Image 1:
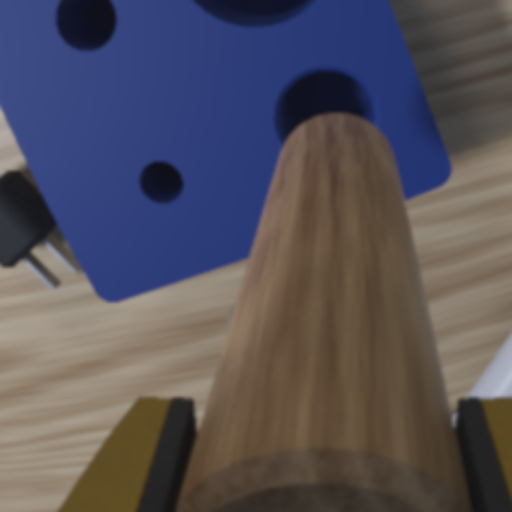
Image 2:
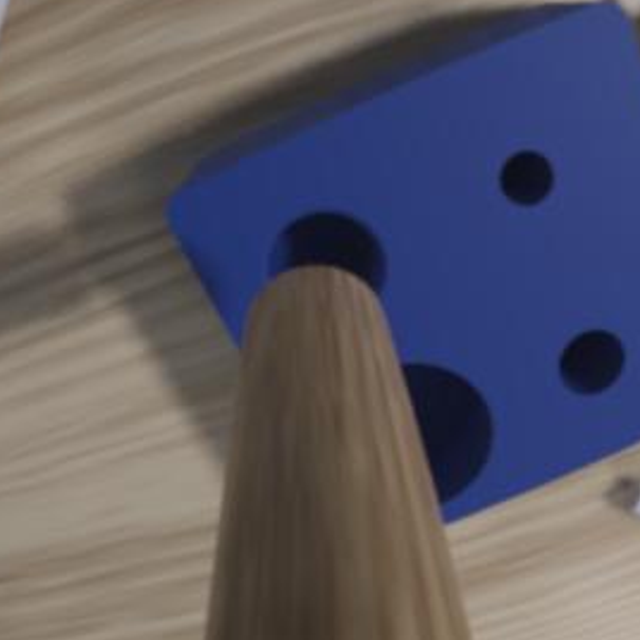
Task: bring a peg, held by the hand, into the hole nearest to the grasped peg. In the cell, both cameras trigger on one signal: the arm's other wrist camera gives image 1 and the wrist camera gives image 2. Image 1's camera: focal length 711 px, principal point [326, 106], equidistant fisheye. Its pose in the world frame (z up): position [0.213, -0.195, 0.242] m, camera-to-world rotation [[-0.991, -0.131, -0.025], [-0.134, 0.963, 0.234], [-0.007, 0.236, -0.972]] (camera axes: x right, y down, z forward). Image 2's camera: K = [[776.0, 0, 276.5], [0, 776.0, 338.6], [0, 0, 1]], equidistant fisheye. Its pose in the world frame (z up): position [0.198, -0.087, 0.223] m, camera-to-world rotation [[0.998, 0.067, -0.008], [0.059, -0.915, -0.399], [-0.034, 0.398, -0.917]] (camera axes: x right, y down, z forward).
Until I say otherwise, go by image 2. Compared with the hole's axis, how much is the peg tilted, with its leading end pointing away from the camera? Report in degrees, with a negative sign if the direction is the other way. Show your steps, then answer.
If it were straight, the peg would be seen about 23° from end-on
It's seen about 23° from end-on
Its tail end leans 23 - 23 = 0°
Answer: 0
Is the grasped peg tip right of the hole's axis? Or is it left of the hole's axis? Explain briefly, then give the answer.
Leading end at [315, 329], hole at [324, 269]
Gap along the axis ≈ 39.9 mm
Pushed straight in, it lands at [313, 264]
Its miss has a component of 10.8 px left
Scale that way ≈ 4.2 px/mm
Offset = 10.8 / 4.2 = 2.6 mm
Answer: left
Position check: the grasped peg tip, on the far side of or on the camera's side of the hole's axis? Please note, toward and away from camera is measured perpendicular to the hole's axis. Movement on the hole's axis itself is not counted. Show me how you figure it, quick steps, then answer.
Image 2: leading end at [315, 329], hole at [324, 269]
Image 1: leading end at [337, 167], hole at [327, 118]
Let g be the gap along the axis, d the offset away from image 2's camera, and s the offset to the right in image 2
s ≈ -2.6 mm
In image 2 it looks 11.2 mm out along the axis: 0.31 g + 0.95 d + 0.02 s = 11.2
In image 1 it looks 11.3 mm out along the axis: 0.25 g - 0.97 d + 0.01 s = 11.3
Solving: g = 40.3 mm, d = -1.3 mm
Answer: camera's side
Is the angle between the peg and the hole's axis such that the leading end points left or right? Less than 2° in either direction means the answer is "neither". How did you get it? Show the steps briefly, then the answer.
Leading end at [315, 329]
50 mm back along its center line: [326, 479]
If it were straight, that would be at [318, 476]
The difference has a component of 7.1 px right
At about 7.57 px/mm, that's 7.1 / 7.57 = 0.9 mm
Its tail end leans asin(0.9 / 50) = 1° that way, so its leading end points left
Answer: neither
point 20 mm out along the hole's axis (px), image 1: [326, 137]
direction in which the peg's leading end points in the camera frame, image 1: [0.03, -0.22, 0.97]
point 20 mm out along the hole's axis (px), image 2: [326, 298]
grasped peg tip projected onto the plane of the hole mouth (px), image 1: [336, 122]
